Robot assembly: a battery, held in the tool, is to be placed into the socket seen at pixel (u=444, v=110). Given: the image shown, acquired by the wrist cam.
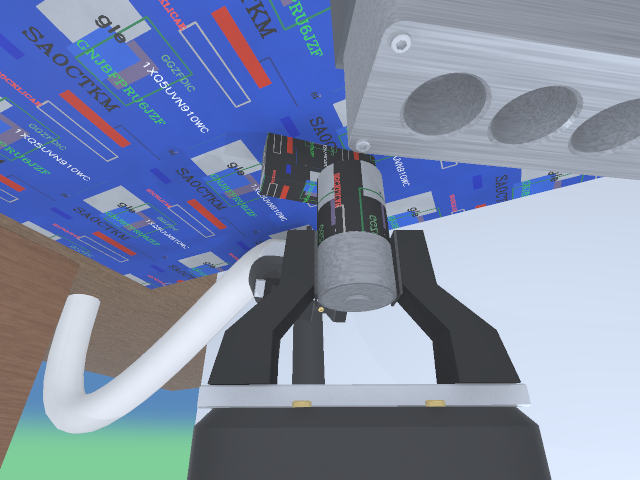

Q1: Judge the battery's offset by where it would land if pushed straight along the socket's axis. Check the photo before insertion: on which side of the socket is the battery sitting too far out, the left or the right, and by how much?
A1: The left, 37.2 mm
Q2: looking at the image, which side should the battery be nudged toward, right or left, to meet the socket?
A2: right
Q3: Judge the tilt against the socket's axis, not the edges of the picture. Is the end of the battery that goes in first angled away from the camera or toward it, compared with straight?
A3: away
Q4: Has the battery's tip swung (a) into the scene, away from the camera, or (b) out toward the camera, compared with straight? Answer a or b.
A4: a
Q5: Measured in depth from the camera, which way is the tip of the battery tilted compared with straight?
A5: Away from the camera
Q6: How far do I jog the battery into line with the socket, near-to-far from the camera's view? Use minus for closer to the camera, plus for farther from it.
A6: -19.0 mm
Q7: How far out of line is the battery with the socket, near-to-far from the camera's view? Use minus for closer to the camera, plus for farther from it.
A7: +19.0 mm
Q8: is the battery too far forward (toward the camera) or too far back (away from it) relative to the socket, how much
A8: too far back, 19.0 mm
